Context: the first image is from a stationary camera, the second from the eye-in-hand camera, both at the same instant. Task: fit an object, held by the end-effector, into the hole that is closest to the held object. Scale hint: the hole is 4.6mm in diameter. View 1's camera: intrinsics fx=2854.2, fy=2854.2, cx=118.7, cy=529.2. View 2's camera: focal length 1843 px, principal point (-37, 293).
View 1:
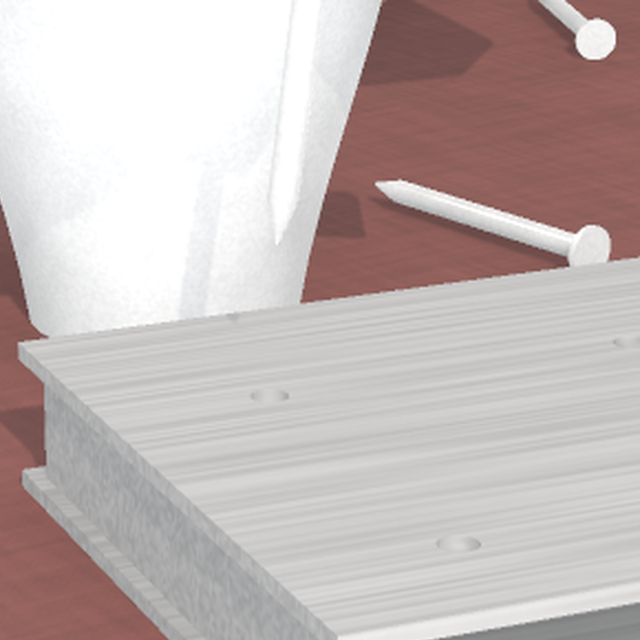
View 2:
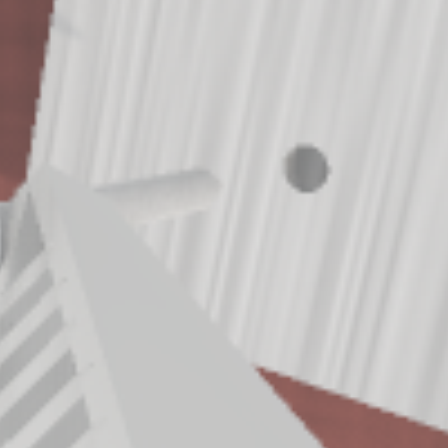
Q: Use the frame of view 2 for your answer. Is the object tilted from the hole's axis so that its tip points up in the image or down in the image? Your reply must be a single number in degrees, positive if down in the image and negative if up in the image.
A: +3
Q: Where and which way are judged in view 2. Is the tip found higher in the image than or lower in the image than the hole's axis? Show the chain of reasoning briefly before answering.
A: Tip at (220, 184), hole at (306, 168)
Gap along the axis ≈ 17.9 mm
Pushed straight in, it lands at (301, 155)
Its miss has a component of 13.8 px up in the image
Scale that way ≈ 10.55 px/mm
Offset = 13.8 / 10.55 = 1.3 mm
Answer: higher
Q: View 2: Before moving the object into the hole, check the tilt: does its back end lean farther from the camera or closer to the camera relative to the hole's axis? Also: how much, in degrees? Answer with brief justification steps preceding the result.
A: If it were straight, the object would be seen about 27° from end-on
It's seen about 21° from end-on
Its back end leans 27 - 21 = 6° closer to the camera, so its tip points farther from the camera
Answer: closer, 6°
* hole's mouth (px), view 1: (269, 395)
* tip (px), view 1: (277, 244)
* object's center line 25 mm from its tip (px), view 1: (304, 27)
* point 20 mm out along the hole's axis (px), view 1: (270, 229)
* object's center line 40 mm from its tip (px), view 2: (9, 227)
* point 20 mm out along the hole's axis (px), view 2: (215, 203)
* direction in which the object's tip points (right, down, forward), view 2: [0.48, -0.12, 0.87]
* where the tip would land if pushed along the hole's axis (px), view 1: (276, 392)
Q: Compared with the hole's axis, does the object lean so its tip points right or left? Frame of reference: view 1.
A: left
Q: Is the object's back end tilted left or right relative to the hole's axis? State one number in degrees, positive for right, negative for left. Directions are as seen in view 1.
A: +7
